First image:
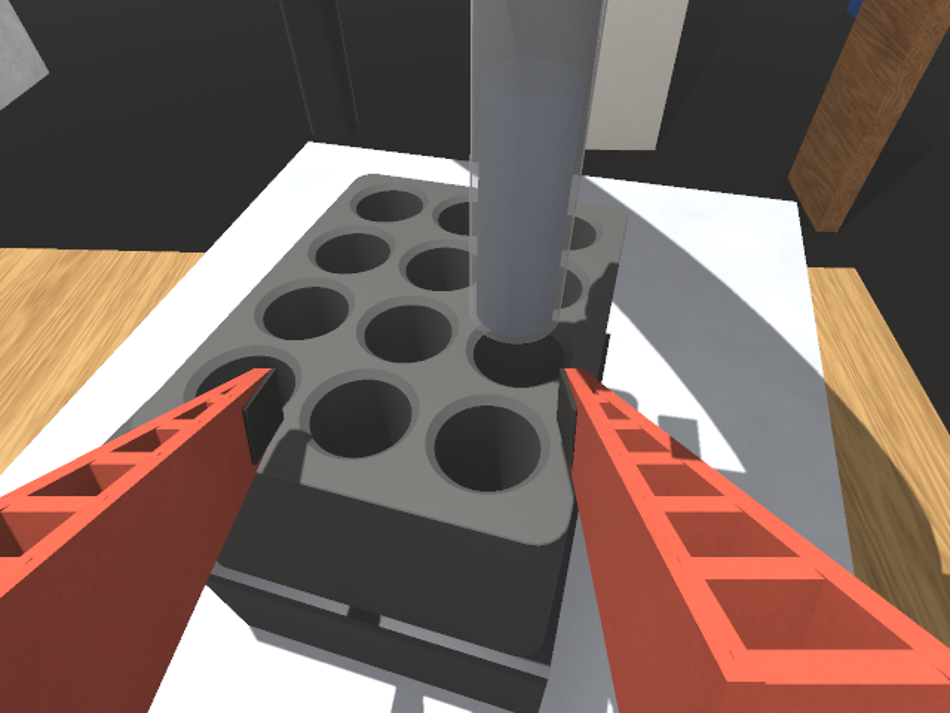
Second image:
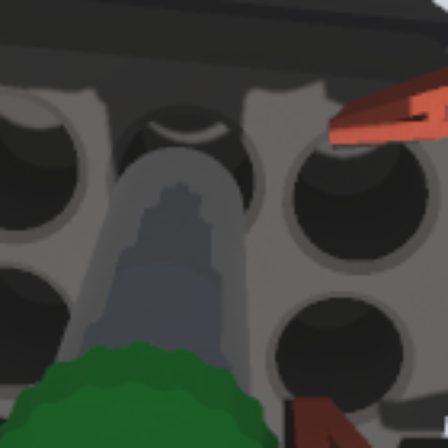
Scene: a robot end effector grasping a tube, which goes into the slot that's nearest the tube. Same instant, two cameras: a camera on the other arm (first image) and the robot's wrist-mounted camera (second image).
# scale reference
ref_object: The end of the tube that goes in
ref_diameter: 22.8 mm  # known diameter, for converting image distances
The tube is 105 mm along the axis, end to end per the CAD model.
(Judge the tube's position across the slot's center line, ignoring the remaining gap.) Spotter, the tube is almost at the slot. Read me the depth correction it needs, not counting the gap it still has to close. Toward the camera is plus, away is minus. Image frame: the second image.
+2.1 mm
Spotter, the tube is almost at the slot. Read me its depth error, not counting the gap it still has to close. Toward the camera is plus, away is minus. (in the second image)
-2.1 mm
